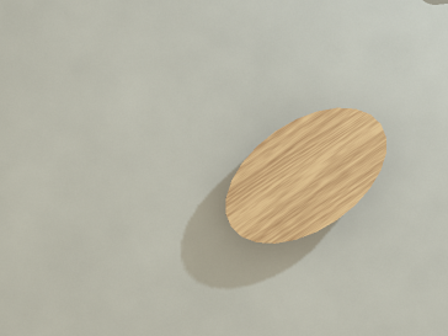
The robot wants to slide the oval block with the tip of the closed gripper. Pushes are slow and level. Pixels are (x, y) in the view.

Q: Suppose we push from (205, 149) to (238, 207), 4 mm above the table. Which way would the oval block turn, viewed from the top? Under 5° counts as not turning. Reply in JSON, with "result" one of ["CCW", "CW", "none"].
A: {"result": "CCW"}
